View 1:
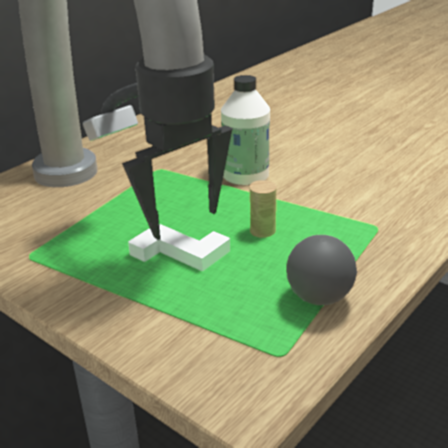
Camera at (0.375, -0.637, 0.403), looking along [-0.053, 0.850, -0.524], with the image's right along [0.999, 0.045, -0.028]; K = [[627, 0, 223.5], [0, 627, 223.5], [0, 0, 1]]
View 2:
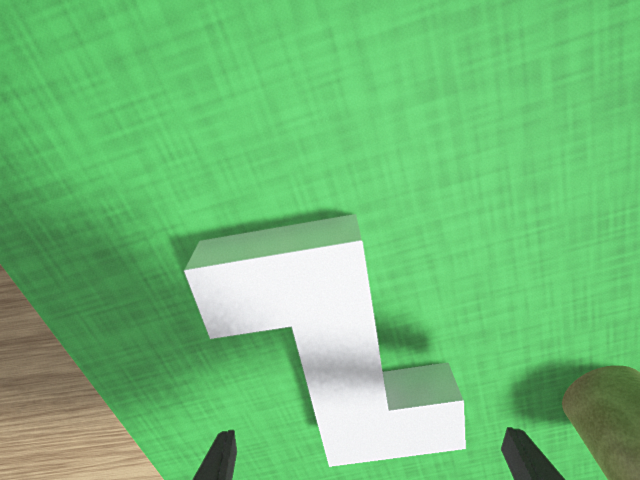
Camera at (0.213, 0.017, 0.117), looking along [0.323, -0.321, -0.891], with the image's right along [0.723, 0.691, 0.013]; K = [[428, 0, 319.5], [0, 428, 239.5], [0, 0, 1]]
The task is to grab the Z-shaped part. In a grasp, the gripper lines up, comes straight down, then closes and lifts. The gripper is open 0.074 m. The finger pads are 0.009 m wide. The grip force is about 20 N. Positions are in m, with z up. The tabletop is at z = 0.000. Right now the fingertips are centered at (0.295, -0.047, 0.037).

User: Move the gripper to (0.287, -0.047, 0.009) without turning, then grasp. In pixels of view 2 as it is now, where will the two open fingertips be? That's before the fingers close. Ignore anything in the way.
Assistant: (228, 352) and (453, 350)

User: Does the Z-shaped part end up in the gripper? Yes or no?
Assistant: Yes

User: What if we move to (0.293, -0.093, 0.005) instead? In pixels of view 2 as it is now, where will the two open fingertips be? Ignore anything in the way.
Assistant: (167, 422) and (364, 420)

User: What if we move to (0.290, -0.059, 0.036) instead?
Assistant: (194, 448) and (455, 445)
